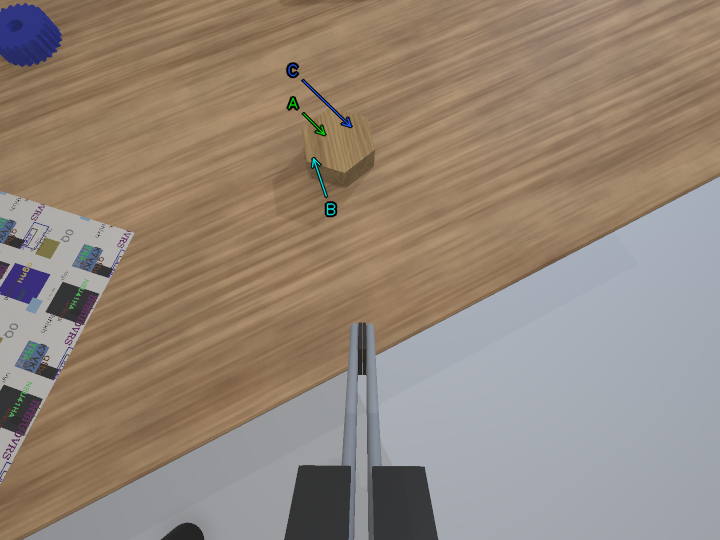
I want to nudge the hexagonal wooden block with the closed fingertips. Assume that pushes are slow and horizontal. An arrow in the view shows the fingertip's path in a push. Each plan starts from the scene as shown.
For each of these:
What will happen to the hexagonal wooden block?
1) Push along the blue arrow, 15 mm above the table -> It slides, and turns clockwise by about 35° (seen from above).
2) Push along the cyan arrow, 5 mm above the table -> It slides, and turns clockwise by about 30° (seen from above).
